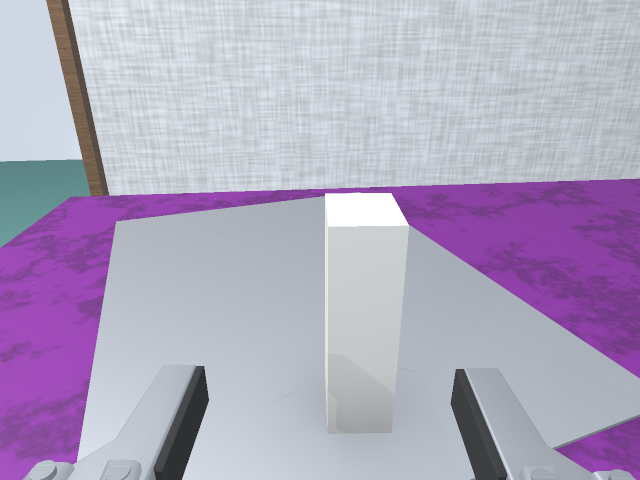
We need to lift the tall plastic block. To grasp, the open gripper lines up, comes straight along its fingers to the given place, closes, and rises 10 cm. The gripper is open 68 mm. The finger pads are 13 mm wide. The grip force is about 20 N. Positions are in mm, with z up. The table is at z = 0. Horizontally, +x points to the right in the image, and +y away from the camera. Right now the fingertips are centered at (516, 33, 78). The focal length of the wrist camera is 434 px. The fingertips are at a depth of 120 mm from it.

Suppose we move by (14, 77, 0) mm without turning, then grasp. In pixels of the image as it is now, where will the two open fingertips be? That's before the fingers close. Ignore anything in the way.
(280, 260) and (435, 261)

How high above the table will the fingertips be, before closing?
77 mm

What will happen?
It's held firmly, and lifts cleanly.

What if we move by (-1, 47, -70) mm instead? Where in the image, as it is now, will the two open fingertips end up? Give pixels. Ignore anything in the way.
(248, 431) and (402, 433)

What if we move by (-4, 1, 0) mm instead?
(192, 381) and (436, 384)

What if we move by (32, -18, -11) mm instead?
(321, 467) and (597, 472)

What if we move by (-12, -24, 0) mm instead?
(130, 455) and (428, 459)

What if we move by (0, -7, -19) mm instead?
(208, 452) and (451, 456)

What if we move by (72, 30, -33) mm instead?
(429, 394) and (614, 396)
